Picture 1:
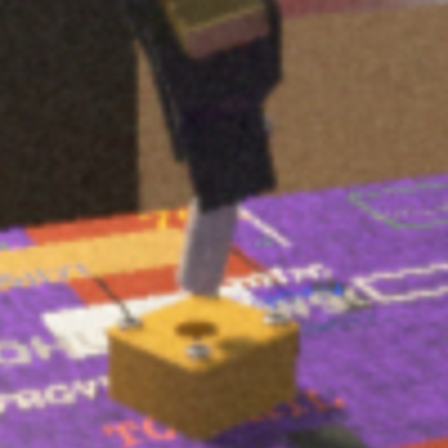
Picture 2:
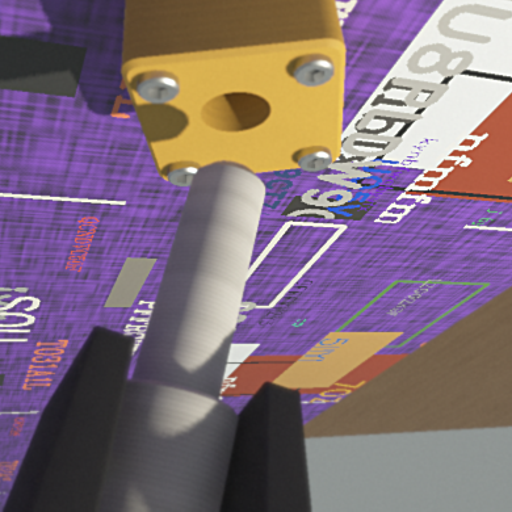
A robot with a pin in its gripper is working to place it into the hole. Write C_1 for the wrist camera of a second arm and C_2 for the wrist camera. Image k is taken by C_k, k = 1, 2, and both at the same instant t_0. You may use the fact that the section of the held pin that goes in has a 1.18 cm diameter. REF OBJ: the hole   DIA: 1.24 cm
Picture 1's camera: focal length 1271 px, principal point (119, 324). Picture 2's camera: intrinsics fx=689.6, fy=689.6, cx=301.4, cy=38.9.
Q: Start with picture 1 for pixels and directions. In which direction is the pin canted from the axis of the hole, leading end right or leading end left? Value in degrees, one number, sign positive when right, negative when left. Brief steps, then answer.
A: Leading end at (197, 287)
20 mm back along its center line: (212, 221)
If it were straight, that would be at (197, 212)
The difference has a component of 14.6 px right
At about 4.07 px/mm, that's 14.6 / 4.07 = 3.6 mm
Its rear end leans asin(3.6 / 20) = 10° that way, so its leading end points left
=> -10
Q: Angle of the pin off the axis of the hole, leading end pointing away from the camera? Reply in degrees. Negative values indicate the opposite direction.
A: 13
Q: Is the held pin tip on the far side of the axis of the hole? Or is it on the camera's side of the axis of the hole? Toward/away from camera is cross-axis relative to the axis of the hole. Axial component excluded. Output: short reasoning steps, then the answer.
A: Picture 1: leading end at (197, 287), hole at (196, 329)
Picture 2: leading end at (232, 173), hole at (236, 112)
Let g be the gap along the axis, d the offset away from picture 1's camera, and s the offset to the right in picture 1
s ≈ 0.2 mm
In picture 1 it looks 10.8 mm out along the axis: 0.92 g + 0.4 d = 10.8
In picture 2 it looks -1.3 mm across the axis (right is positive): 0.75 d - 0.67 s = -1.3
Solving: g = 12.4 mm, d = -1.6 mm
=> Camera's side
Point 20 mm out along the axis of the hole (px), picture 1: (196, 257)
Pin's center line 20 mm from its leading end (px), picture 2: (200, 295)
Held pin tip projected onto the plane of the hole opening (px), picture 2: (228, 110)
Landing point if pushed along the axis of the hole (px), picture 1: (197, 332)
